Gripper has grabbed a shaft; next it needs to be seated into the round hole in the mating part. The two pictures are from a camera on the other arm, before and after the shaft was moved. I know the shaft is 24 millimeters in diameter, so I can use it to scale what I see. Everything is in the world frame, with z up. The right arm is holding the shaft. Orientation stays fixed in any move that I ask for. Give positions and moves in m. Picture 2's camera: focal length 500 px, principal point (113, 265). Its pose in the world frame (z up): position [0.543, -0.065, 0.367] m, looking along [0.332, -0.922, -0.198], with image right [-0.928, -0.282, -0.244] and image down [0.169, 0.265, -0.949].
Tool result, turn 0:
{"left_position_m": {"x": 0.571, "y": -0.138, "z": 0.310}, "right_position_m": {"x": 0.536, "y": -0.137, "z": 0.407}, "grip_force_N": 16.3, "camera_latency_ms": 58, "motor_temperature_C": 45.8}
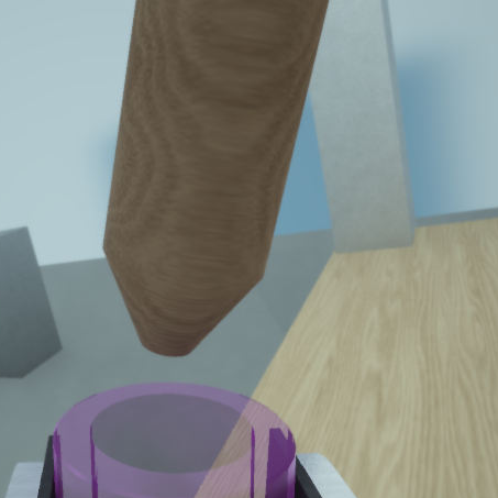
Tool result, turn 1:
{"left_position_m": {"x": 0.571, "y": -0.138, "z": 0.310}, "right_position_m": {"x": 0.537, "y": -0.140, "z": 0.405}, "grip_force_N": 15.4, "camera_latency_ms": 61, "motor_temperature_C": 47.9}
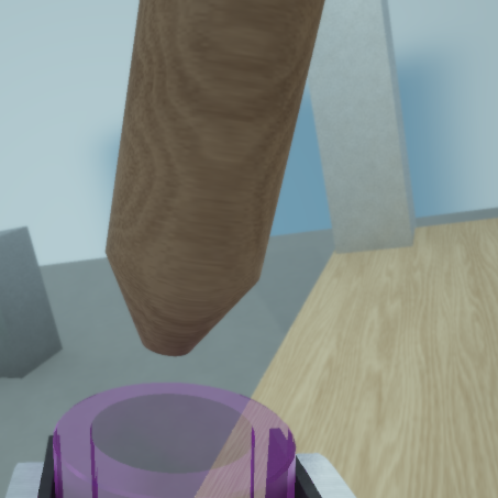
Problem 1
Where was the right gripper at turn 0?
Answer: {"x": 0.536, "y": -0.137, "z": 0.407}
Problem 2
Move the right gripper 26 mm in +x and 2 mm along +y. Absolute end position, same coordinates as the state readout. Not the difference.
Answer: {"x": 0.563, "y": -0.138, "z": 0.405}
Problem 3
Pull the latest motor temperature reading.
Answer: 47.9 C
